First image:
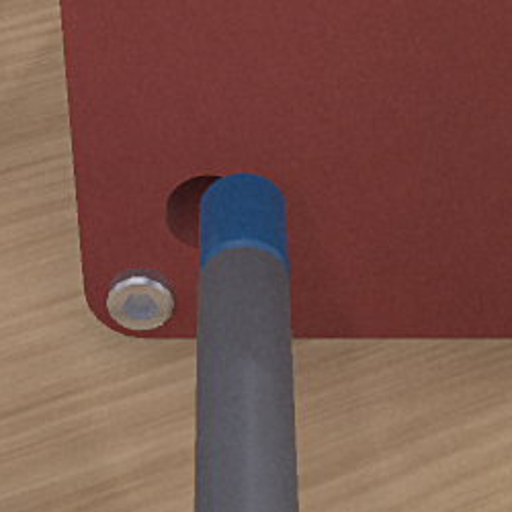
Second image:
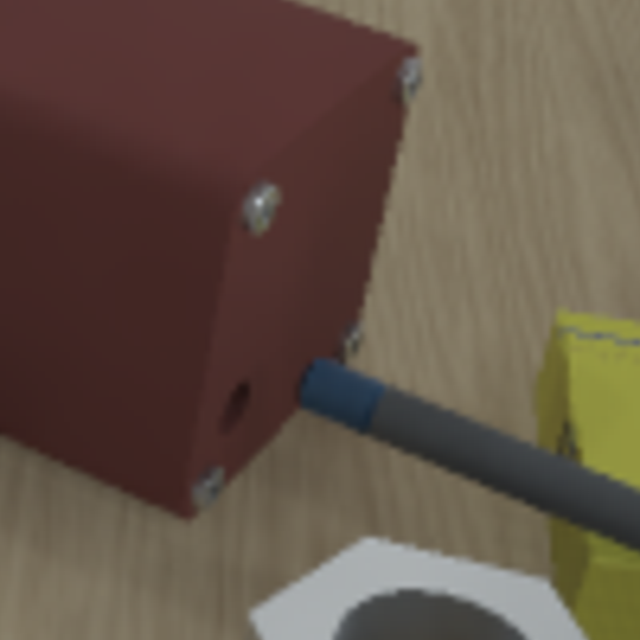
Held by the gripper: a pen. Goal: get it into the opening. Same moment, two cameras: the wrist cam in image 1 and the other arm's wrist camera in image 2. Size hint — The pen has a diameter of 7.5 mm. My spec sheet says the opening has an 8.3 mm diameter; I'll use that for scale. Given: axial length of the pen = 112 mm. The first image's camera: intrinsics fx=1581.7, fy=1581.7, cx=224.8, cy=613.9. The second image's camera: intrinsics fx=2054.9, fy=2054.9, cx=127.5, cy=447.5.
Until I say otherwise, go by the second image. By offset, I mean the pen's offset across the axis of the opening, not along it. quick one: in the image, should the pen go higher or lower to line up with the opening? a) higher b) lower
b

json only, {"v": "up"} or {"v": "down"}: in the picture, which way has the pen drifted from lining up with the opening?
{"v": "up"}

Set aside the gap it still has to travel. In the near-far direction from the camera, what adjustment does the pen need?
Move it farther from the camera.
